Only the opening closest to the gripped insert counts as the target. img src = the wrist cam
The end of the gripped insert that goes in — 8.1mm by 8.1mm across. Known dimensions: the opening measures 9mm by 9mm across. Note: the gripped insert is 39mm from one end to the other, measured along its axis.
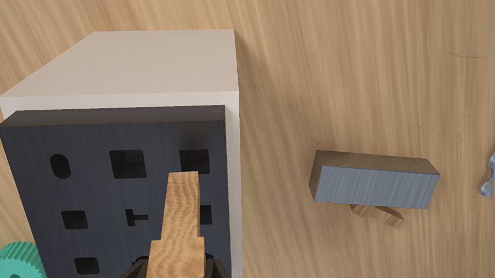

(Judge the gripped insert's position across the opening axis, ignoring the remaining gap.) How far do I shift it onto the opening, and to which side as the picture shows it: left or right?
2.0 mm to the right
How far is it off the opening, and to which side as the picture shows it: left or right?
2.0 mm to the left
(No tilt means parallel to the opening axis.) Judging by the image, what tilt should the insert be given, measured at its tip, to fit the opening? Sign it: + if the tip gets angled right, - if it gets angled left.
4°
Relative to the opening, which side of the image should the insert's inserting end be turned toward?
Right
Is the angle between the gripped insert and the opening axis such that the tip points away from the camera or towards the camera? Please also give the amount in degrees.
Towards, 4°
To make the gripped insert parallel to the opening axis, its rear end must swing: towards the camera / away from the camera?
Towards
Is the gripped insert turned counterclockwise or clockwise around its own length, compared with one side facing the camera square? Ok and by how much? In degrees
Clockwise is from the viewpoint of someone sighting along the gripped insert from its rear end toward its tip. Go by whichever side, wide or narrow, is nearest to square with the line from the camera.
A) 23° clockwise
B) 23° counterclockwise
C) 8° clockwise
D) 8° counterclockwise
D
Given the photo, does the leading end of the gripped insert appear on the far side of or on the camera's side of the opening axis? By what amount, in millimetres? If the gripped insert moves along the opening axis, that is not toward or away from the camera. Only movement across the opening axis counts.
Far side, 0.7 mm
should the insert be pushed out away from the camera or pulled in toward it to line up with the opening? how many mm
pulled in toward the camera, 0.7 mm
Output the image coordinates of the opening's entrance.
(194, 162)
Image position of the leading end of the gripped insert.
(184, 182)
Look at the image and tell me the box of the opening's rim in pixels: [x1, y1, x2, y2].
[179, 149, 209, 174]
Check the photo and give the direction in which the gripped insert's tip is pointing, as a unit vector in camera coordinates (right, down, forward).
[-0.10, -0.52, 0.85]
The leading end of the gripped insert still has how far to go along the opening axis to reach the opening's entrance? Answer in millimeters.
11.1 mm
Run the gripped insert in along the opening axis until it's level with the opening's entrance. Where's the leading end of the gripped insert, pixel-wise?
(188, 163)
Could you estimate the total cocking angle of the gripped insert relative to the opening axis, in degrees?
5°
